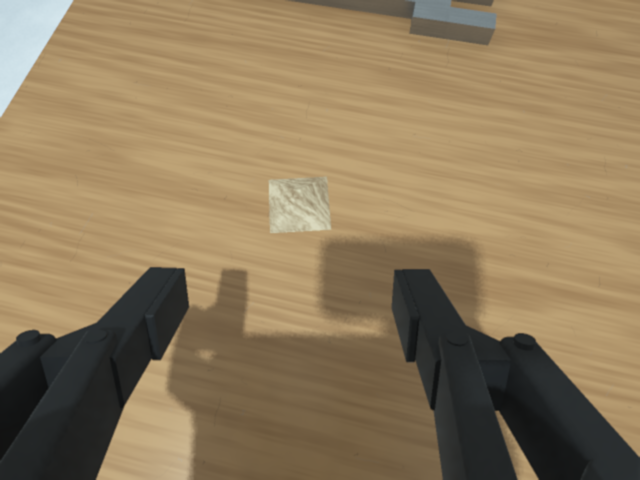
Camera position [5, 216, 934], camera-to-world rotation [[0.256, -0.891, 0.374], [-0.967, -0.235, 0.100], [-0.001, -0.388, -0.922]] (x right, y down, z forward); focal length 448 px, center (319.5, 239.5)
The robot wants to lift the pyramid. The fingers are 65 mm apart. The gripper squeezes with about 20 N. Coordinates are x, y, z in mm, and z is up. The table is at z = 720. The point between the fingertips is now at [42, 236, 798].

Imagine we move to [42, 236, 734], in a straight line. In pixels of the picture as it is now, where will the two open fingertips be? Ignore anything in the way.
[226, 328] and [371, 329]

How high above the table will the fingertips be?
14 mm

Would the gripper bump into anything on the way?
No
